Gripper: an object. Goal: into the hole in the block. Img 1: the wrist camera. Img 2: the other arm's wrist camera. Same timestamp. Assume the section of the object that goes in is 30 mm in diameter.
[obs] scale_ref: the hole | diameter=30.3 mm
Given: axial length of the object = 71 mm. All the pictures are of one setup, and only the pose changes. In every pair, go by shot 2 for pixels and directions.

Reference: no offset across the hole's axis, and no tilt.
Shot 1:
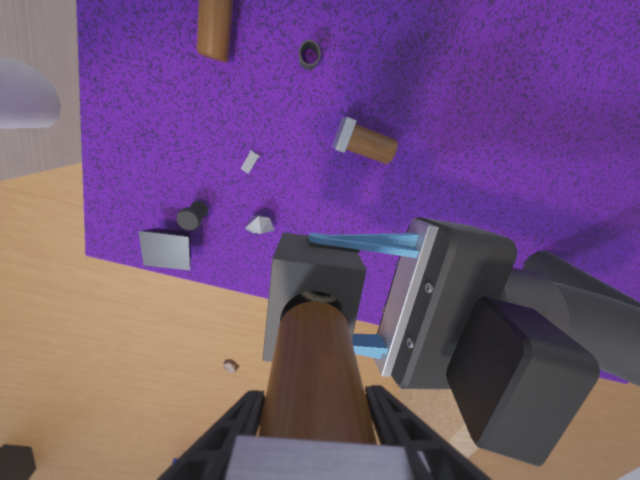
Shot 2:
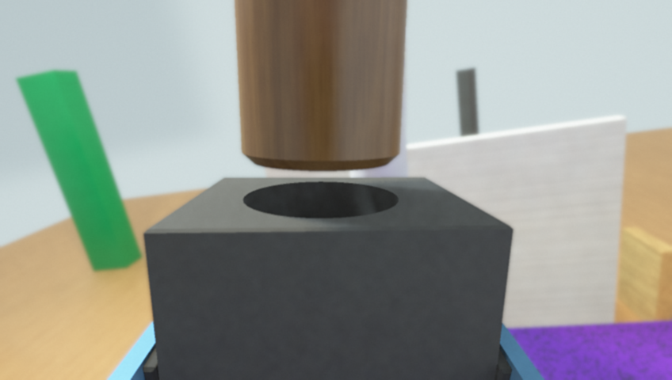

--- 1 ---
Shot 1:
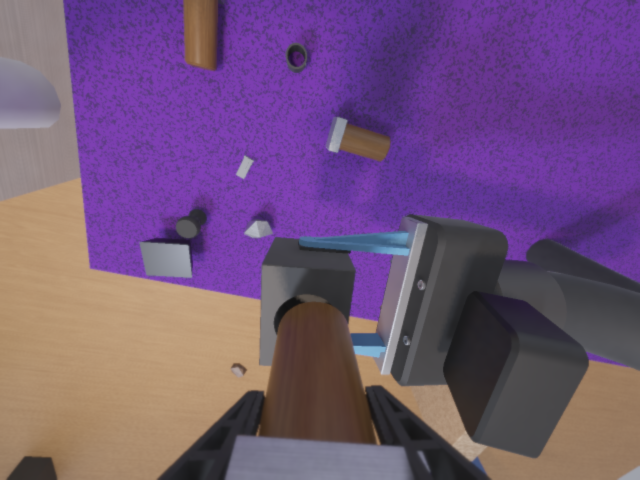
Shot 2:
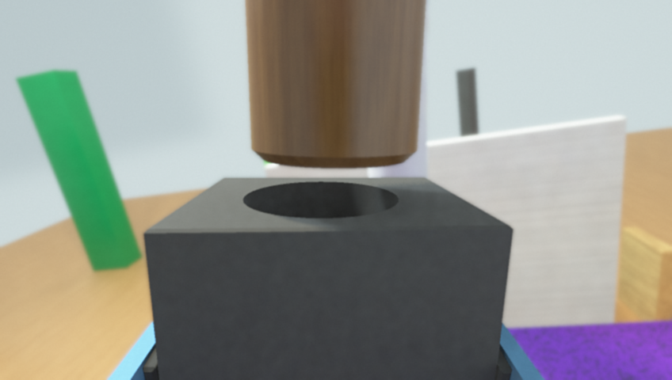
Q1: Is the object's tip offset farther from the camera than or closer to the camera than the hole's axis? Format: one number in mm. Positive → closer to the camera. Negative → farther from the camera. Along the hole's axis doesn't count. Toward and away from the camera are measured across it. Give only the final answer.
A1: 2.9

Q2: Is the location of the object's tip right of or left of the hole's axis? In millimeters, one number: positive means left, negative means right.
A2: -2.4

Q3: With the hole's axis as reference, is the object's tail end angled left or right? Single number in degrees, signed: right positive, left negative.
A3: 0
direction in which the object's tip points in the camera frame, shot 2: [-0.01, 0.98, 0.20]
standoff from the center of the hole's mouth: 7.9 mm

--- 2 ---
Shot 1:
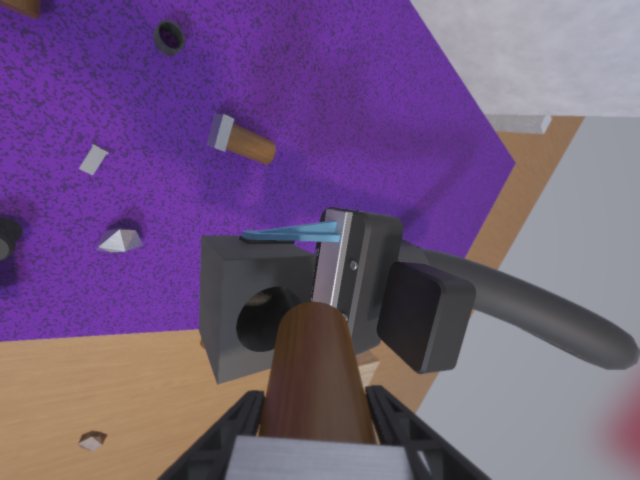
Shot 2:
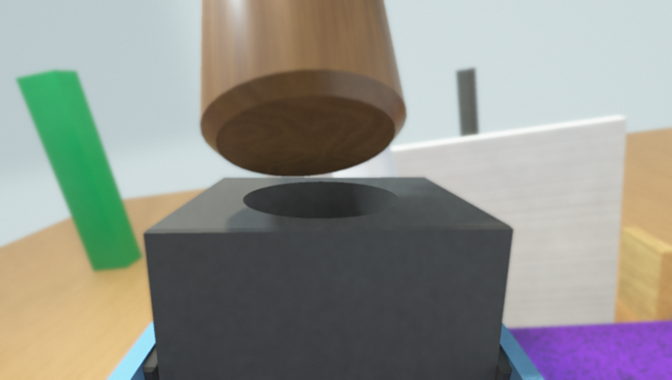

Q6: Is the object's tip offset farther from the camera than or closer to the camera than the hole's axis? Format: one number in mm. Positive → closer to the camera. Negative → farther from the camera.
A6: 14.9

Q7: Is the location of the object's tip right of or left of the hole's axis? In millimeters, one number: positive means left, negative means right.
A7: 2.2

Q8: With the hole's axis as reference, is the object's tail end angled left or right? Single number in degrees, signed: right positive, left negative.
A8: -5
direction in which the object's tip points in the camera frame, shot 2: [0.11, 0.94, -0.32]
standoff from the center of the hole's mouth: 11.3 mm
